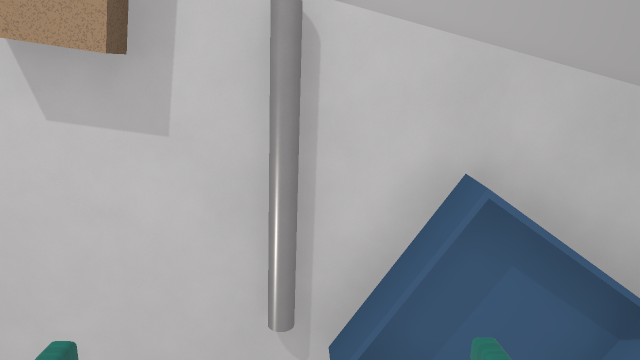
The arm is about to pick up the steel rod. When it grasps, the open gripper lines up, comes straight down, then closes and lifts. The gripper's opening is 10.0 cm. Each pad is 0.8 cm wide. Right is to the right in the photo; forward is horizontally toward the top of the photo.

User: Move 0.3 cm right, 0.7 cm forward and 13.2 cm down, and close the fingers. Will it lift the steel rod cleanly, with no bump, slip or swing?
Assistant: No.
